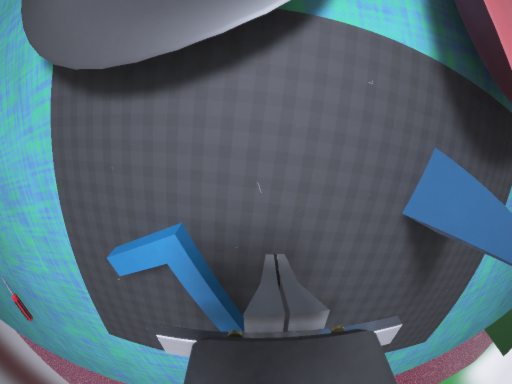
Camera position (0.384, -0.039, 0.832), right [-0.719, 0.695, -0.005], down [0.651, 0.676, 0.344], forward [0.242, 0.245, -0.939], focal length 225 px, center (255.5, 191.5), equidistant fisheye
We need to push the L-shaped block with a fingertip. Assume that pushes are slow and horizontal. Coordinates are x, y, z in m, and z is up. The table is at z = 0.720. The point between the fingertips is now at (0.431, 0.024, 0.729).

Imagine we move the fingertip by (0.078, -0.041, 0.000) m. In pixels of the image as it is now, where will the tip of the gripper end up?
(147, 281)

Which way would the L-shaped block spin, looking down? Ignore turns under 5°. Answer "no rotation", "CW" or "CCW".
CCW

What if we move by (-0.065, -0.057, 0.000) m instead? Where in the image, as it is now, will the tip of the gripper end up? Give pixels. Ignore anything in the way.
(295, 94)

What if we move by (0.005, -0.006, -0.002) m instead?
(261, 253)

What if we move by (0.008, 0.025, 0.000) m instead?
(291, 285)
